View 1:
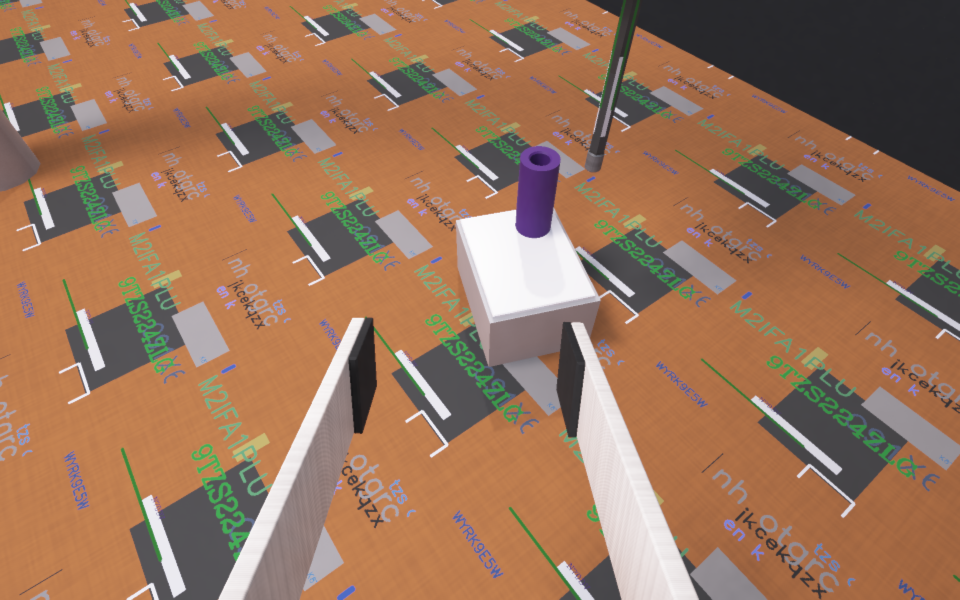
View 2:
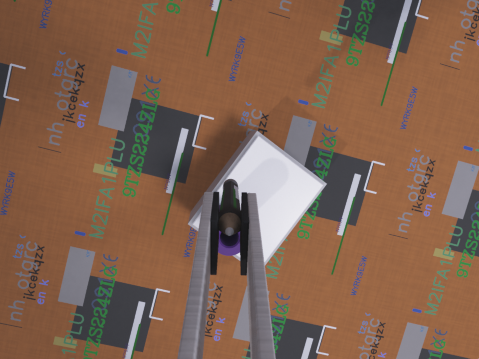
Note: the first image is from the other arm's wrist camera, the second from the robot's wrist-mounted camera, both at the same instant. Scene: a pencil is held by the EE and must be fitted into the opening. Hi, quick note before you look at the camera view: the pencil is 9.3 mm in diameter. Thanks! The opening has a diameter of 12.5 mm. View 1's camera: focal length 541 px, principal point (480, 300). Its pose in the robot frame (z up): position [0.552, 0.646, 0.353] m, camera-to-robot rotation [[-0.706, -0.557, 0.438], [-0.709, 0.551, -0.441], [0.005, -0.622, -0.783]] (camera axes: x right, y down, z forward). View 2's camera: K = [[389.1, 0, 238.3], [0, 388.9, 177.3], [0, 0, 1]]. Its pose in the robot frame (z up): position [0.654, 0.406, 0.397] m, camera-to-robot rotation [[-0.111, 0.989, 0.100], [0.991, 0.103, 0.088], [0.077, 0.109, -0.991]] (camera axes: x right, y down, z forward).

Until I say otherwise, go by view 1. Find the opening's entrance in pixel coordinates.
(540, 158)

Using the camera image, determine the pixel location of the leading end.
(592, 168)

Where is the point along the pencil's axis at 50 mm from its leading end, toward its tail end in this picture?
(612, 85)

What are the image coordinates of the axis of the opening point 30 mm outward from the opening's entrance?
(545, 114)

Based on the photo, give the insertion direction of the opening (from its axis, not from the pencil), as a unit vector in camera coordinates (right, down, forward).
[0.00, 0.62, 0.78]

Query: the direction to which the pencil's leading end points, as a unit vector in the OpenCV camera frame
[-0.04, 0.65, 0.75]

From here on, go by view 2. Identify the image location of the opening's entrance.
(229, 237)

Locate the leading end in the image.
(230, 186)

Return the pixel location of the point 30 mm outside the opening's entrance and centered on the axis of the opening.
(232, 251)

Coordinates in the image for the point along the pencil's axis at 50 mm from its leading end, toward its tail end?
(230, 198)

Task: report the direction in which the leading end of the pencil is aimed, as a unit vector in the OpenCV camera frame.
[-0.02, -0.11, 0.99]

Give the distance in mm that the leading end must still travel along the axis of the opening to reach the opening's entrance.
10 mm

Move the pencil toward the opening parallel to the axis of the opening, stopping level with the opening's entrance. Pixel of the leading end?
(229, 184)

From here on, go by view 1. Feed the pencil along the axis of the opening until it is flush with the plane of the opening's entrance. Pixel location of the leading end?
(589, 182)

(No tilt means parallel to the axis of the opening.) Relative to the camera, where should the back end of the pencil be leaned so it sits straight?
Toward the camera

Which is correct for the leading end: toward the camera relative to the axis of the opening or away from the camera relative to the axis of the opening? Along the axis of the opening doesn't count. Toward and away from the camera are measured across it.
toward

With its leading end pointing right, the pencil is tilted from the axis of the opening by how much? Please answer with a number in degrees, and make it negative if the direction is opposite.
-1.8

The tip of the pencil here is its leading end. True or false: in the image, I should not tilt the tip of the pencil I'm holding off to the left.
True

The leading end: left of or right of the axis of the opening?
right

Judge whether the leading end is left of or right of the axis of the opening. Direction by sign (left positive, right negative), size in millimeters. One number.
-31
